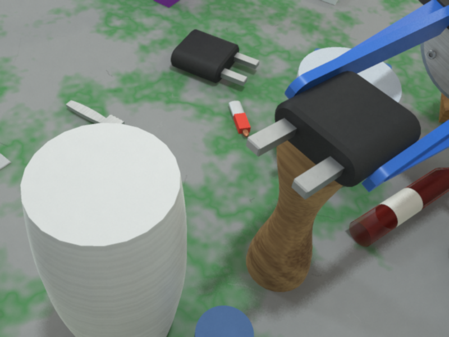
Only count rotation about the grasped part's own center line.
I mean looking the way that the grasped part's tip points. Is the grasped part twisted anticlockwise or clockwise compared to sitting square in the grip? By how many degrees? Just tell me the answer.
13° clockwise
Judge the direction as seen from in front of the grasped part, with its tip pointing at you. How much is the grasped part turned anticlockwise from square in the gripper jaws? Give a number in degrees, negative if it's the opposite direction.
+13
